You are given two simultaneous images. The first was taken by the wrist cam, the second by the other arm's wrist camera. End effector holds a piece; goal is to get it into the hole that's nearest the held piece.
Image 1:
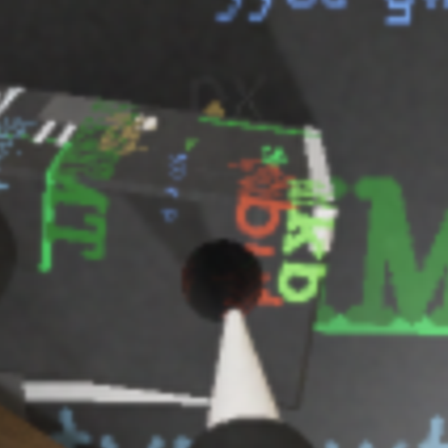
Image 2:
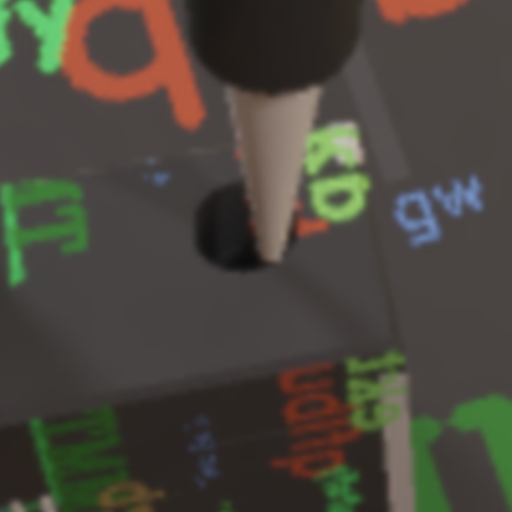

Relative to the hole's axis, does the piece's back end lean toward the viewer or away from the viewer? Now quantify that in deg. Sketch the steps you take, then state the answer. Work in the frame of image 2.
Tip at (271, 253)
30 mm back along its center line: (273, 98)
If it were straight, that would be at (248, 82)
The difference has a component of 18.7 px toward the viewer
At about 8.91 px/mm, that's 18.7 / 8.91 = 2.1 mm
Its back end leans asin(2.1 / 30) = 4° that way, so its tip points away from the viewer
So: 4° toward
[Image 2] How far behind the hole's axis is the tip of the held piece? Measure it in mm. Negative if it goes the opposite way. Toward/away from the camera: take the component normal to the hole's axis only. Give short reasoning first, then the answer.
Image 2: tip at (271, 253), hole at (244, 225)
Image 1: tip at (233, 318), hole at (222, 281)
Let g be the gap along the axis, d the offset away from image 2's camera, and s the offset to the right in image 2
s ≈ 2.3 mm
In image 2 it looks -3.1 mm out along the axis: 0.53 g + 0.85 d - 0.01 s = -3.1
In image 1 it looks 4.5 mm out along the axis: 0.29 g - 0.96 d + 0.08 s = 4.5
Solving: g = 0.9 mm, d = -4.2 mm
So: -4.2
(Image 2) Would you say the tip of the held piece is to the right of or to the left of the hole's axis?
right
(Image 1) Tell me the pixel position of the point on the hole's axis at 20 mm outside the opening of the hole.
(218, 332)
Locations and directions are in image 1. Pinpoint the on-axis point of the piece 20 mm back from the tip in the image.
(240, 384)
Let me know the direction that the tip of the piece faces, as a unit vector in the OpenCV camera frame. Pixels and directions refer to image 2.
[-0.06, 0.59, 0.81]
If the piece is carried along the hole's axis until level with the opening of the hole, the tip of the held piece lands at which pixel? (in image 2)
(272, 257)
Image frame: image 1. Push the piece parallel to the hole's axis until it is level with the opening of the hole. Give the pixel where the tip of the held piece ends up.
(234, 315)
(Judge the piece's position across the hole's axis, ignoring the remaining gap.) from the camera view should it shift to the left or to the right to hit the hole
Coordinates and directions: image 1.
to the left
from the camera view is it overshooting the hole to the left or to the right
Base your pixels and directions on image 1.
to the right
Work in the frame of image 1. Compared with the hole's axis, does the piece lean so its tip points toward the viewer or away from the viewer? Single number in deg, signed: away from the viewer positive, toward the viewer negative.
-4
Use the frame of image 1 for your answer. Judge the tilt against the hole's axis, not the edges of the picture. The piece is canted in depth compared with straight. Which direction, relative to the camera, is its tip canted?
Toward the camera
